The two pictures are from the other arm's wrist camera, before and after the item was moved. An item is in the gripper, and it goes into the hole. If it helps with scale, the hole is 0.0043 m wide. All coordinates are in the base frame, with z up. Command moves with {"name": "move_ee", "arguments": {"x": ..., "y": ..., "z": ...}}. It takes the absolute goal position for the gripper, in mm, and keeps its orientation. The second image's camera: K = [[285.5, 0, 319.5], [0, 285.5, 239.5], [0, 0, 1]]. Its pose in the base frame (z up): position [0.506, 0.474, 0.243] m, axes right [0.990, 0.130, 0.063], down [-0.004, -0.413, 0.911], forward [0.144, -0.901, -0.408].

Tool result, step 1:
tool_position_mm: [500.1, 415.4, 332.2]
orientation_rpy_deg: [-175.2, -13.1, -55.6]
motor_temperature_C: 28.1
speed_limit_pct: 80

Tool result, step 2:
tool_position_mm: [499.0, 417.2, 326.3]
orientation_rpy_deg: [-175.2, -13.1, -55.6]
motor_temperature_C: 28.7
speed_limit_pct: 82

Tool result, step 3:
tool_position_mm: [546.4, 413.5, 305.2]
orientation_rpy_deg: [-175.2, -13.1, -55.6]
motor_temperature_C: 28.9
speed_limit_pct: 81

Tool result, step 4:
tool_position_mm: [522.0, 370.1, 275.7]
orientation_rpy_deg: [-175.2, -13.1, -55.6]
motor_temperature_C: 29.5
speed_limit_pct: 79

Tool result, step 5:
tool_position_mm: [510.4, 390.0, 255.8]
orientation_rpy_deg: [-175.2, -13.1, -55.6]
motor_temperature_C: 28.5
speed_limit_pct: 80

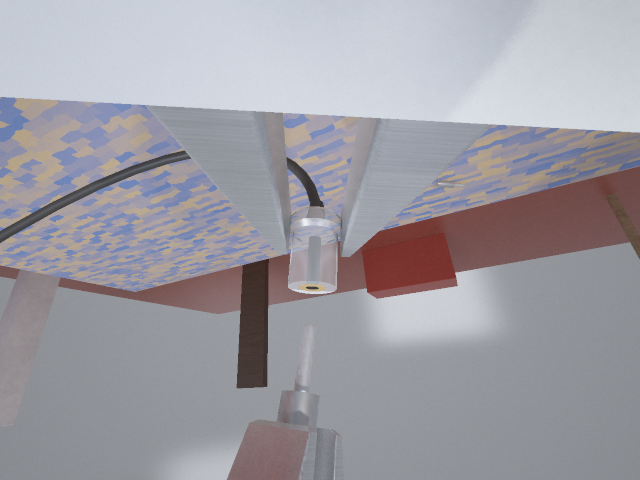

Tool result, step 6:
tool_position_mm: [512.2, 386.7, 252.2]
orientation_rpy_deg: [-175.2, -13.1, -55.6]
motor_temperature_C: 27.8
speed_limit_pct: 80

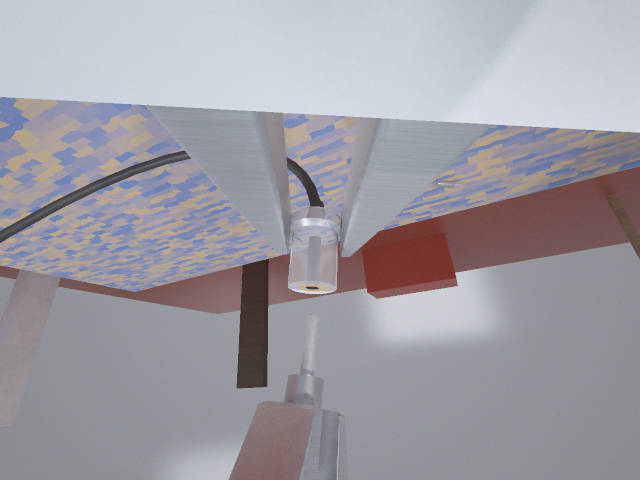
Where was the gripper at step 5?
[510.4, 390.0, 255.8]
